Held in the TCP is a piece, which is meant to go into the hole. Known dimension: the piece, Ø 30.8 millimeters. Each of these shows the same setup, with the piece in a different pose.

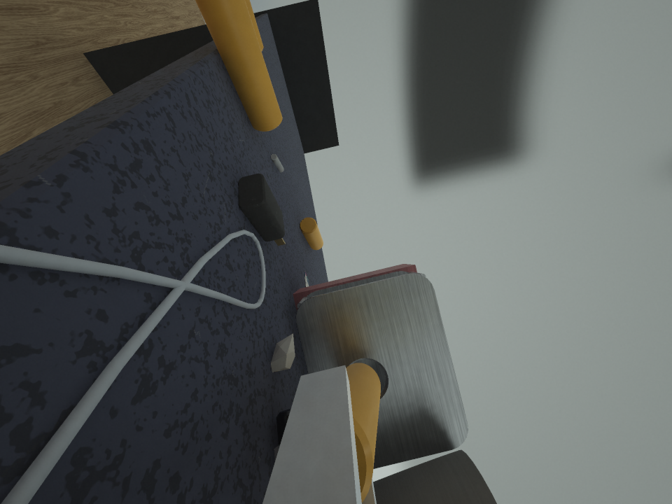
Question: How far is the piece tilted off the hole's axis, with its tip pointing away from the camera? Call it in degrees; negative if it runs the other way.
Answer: 18
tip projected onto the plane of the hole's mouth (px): (358, 374)
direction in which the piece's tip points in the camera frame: [0.20, 0.30, 0.93]

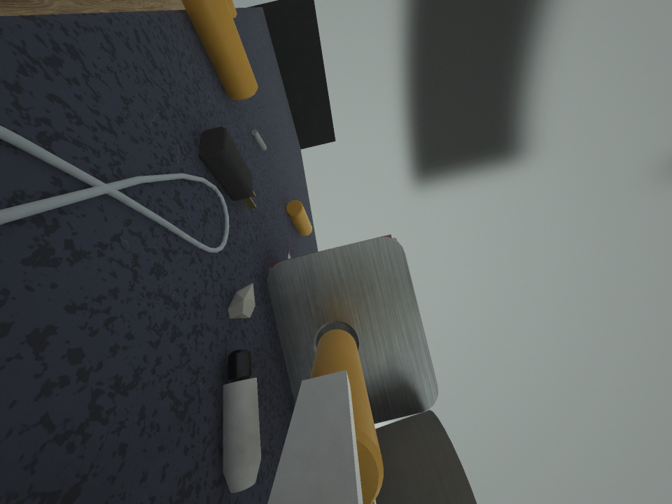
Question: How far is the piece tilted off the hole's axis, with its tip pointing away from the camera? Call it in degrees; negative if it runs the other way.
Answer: 0
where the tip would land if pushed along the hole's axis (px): (337, 343)
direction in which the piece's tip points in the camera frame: [0.01, 0.03, 1.00]

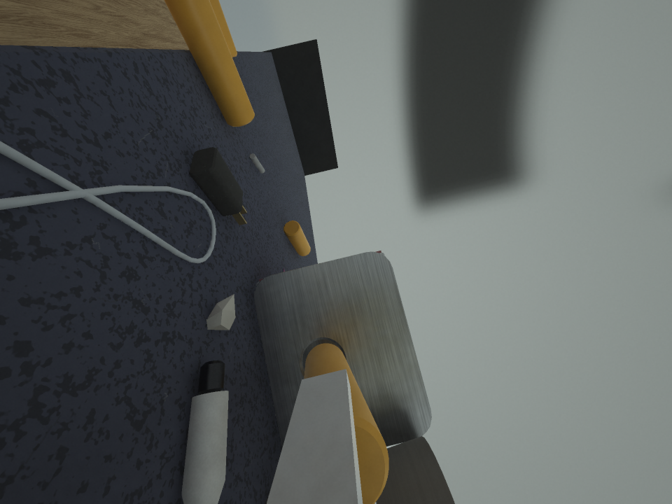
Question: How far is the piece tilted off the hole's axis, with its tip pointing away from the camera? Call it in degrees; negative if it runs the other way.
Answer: 3
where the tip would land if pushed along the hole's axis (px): (325, 361)
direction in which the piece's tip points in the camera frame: [-0.10, 0.15, 0.98]

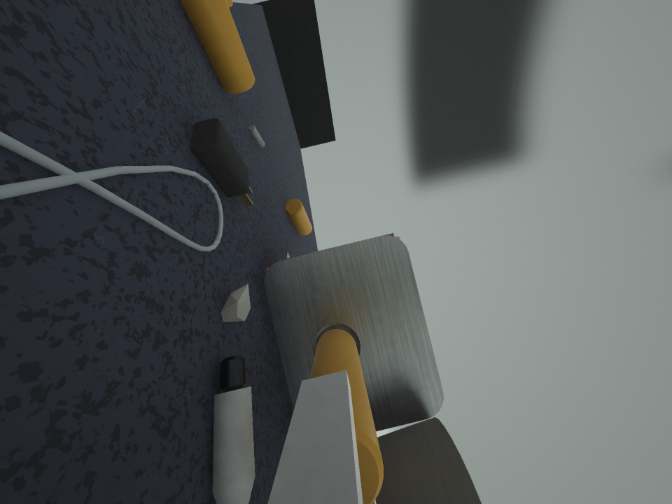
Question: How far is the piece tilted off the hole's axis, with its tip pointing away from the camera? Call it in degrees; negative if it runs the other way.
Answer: 0
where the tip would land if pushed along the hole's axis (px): (336, 347)
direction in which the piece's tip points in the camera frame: [0.00, 0.03, 1.00]

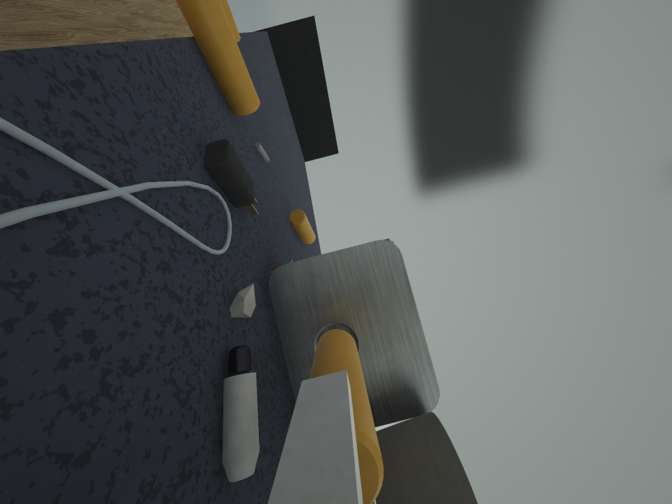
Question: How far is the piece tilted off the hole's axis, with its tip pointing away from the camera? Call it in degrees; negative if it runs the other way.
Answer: -2
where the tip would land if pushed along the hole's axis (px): (337, 342)
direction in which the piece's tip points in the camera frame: [0.00, 0.03, 1.00]

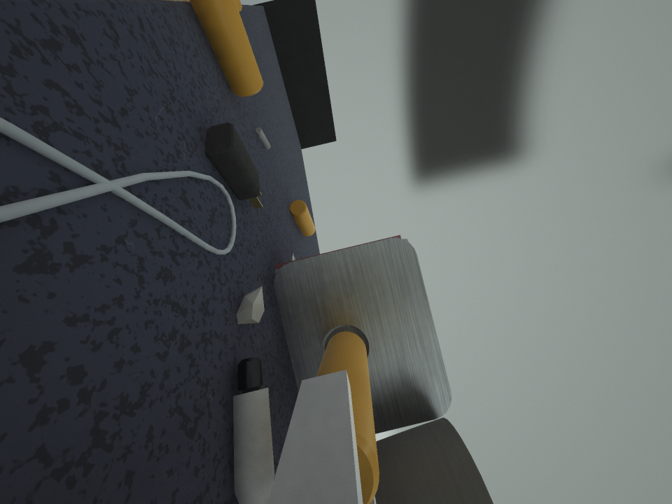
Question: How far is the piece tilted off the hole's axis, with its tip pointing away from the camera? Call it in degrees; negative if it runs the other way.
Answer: 2
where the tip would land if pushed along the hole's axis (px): (346, 348)
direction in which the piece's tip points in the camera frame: [0.09, 0.04, 0.99]

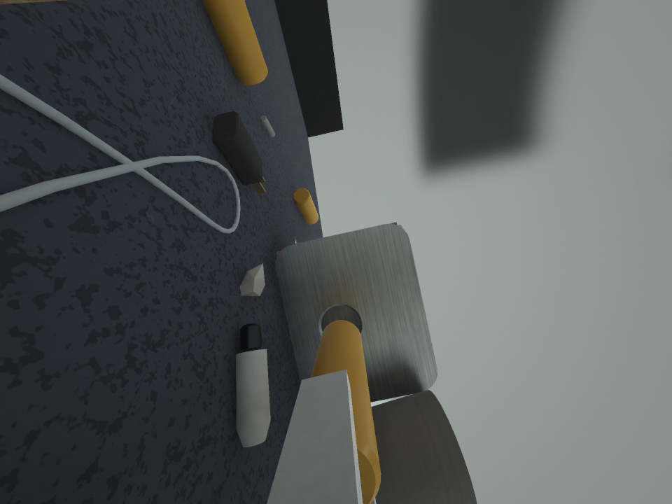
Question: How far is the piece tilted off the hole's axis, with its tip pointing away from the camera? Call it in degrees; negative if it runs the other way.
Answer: -2
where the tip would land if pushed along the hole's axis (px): (341, 330)
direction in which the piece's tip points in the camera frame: [0.05, -0.06, 1.00]

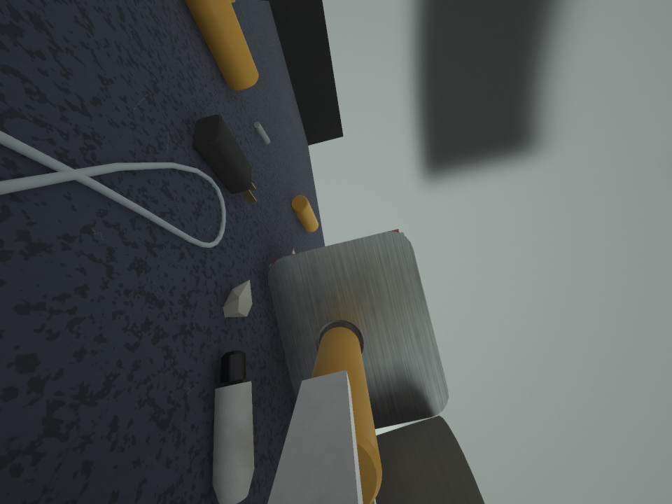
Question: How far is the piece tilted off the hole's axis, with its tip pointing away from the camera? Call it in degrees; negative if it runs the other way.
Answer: 0
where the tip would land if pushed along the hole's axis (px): (339, 345)
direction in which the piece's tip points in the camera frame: [0.03, 0.01, 1.00]
